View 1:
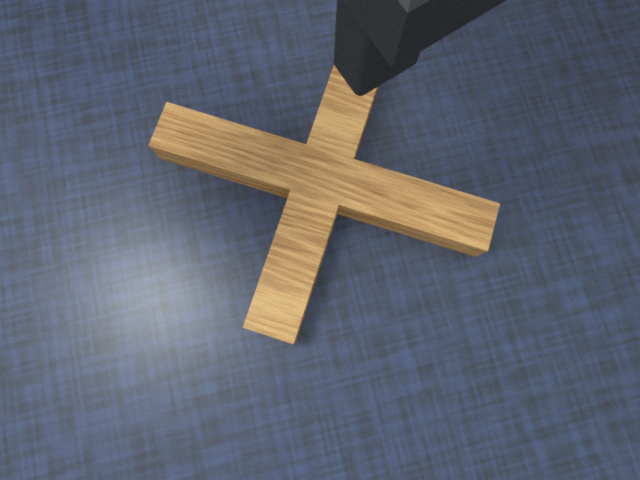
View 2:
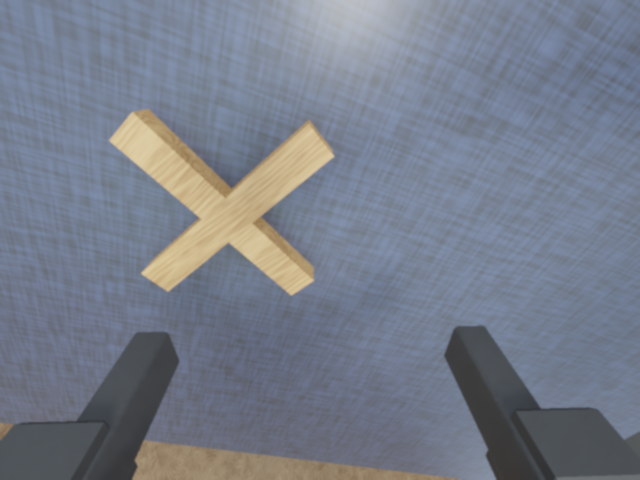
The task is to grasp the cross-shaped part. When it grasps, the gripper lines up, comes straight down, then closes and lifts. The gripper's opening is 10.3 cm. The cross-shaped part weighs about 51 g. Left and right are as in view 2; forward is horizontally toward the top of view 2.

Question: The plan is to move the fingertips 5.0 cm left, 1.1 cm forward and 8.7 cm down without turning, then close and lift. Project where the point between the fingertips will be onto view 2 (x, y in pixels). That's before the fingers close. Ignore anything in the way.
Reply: (230, 216)

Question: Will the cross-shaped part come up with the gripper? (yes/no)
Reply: yes
